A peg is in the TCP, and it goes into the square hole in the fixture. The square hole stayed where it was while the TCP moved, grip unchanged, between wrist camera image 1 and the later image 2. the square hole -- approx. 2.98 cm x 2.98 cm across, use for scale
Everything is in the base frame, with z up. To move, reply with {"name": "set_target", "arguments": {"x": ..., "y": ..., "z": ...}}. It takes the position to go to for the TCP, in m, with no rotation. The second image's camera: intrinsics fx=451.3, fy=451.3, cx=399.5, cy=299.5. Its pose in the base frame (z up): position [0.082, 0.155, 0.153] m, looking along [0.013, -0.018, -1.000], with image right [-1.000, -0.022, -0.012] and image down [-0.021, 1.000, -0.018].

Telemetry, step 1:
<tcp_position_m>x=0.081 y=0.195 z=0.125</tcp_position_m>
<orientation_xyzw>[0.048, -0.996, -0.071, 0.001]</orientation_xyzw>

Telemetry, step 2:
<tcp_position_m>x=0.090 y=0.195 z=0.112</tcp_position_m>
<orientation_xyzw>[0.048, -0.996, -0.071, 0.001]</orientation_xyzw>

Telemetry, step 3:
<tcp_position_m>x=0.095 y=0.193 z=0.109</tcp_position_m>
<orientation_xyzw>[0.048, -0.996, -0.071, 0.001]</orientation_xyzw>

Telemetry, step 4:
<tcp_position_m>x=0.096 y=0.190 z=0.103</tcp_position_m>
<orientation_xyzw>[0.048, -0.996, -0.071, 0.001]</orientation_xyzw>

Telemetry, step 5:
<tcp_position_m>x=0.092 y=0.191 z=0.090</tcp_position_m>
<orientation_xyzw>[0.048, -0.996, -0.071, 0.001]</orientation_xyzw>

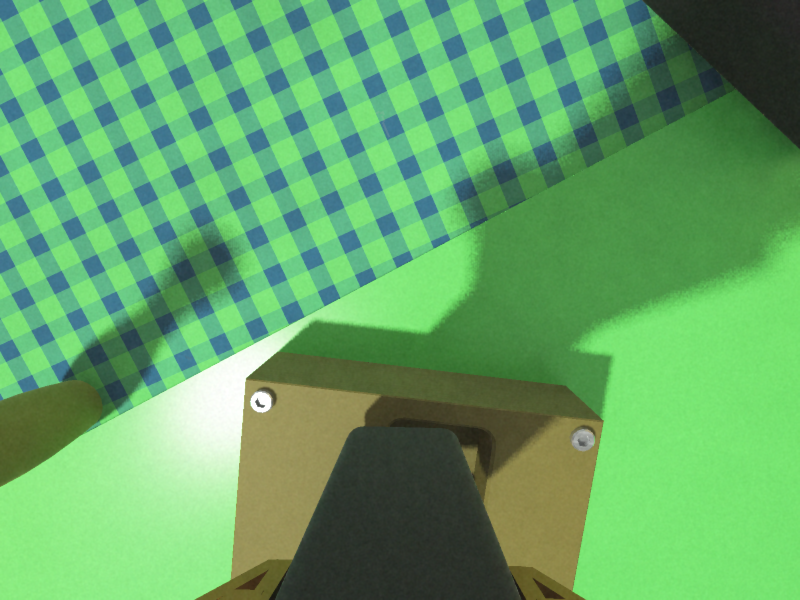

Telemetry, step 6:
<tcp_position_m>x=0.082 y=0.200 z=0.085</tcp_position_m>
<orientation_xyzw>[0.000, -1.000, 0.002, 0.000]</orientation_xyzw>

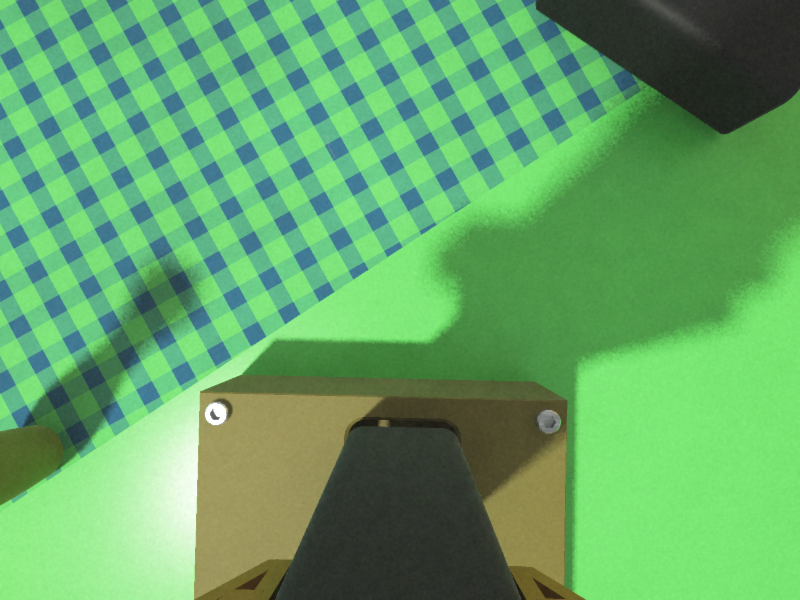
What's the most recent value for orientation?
[0.000, -1.000, 0.002, 0.000]
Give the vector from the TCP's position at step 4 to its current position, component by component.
x=-0.014 y=0.010 z=-0.018
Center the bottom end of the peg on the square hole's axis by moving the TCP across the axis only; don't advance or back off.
{"name": "set_target", "arguments": {"x": 0.082, "y": 0.200, "z": 0.085}}
